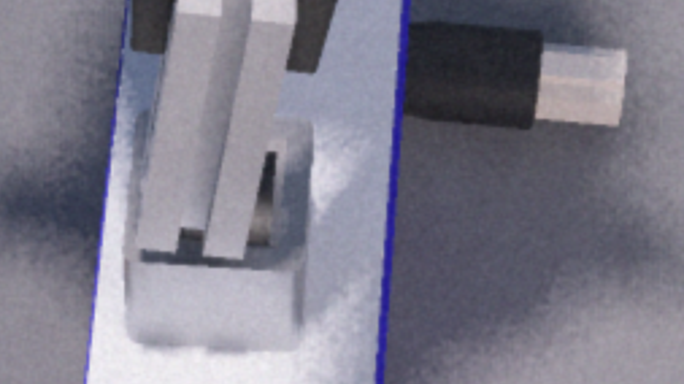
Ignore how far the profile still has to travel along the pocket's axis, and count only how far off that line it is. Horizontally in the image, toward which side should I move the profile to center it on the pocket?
The right.

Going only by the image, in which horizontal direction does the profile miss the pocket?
Leftward

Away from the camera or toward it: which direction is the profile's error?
Toward the camera.

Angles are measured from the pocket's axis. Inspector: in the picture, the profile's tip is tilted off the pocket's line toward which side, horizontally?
Left

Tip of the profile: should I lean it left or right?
Right.

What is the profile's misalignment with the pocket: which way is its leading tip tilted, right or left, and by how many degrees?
Left, 6.6 degrees
